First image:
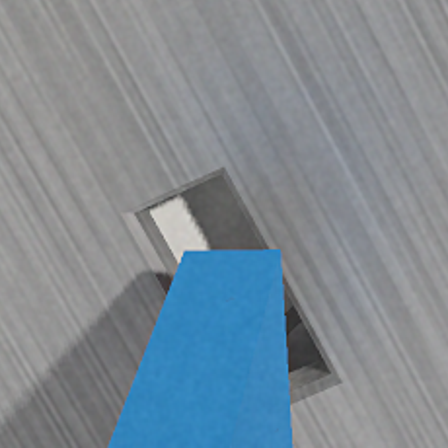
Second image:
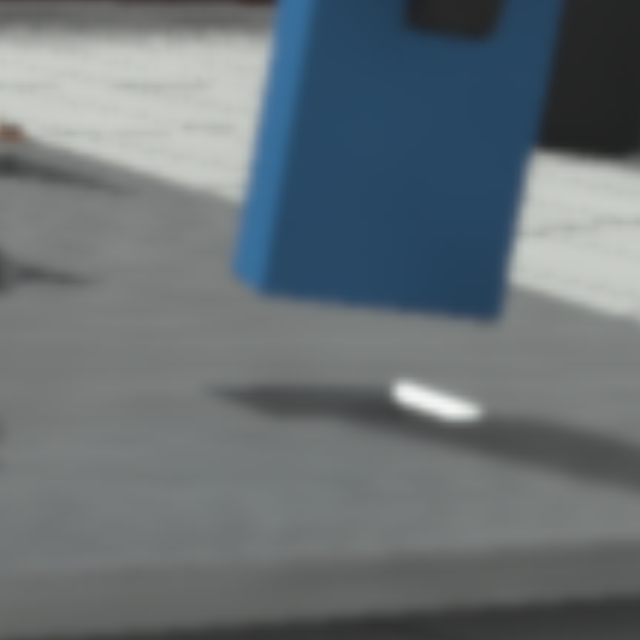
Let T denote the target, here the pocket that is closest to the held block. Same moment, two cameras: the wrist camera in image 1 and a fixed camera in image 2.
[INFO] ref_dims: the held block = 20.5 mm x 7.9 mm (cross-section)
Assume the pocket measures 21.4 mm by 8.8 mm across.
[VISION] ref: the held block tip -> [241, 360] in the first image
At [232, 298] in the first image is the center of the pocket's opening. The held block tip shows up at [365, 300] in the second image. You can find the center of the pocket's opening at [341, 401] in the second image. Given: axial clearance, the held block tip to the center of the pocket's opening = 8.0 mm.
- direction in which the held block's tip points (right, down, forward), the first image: [0.08, -0.23, 0.97]
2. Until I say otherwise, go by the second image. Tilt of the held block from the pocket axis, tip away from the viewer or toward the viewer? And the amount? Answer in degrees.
away, 1°
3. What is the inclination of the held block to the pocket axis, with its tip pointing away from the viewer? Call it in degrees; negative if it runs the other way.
1
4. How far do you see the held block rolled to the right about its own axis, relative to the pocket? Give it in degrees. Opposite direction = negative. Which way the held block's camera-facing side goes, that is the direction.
-24
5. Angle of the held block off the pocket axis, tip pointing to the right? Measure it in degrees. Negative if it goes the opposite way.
-1
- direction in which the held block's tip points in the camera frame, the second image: [-0.17, 0.97, 0.16]
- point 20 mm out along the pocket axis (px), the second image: [381, 155]
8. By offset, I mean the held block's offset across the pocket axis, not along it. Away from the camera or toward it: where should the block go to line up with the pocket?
Toward it
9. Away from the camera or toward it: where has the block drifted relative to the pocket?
Away from it
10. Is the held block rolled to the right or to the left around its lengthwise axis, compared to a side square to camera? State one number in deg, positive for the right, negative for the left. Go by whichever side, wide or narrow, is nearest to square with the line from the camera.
21
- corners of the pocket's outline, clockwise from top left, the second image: [206, 389], [398, 387], [473, 412], [280, 416]
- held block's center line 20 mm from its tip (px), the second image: [409, 55]
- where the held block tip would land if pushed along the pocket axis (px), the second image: [349, 398]
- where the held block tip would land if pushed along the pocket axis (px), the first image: [252, 311]
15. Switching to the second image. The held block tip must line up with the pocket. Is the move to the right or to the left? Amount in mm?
left, 0.6 mm
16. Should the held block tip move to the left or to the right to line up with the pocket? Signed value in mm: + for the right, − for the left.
-0.6
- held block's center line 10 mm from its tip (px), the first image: [221, 431]
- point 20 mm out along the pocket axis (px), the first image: [199, 431]
